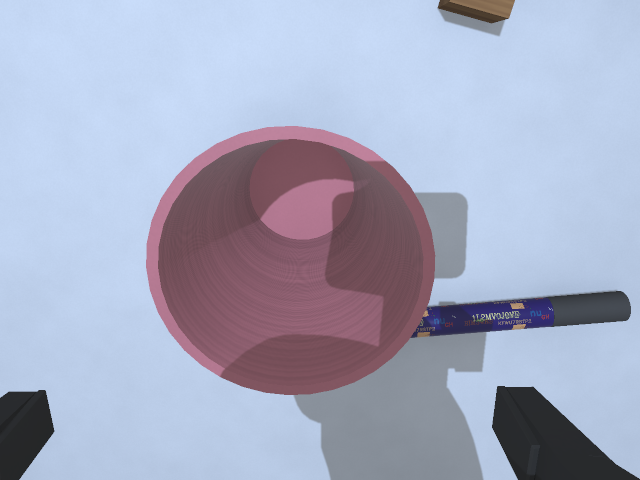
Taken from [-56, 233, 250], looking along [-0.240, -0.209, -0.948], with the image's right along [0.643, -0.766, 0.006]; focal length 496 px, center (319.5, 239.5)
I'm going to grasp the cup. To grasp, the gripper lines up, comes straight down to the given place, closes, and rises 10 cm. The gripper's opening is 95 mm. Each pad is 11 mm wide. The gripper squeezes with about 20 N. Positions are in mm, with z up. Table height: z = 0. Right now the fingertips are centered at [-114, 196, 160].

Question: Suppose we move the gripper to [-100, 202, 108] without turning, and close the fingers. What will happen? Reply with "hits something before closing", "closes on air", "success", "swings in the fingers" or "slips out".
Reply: success

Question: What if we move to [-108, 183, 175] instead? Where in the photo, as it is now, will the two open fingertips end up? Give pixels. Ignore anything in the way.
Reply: [89, 474] and [591, 469]

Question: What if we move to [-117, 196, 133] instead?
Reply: [99, 349] and [452, 346]

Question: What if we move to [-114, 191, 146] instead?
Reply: [98, 383] and [487, 379]

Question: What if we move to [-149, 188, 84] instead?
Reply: [125, 351] and [375, 349]

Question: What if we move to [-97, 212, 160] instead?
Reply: [27, 311] and [503, 307]
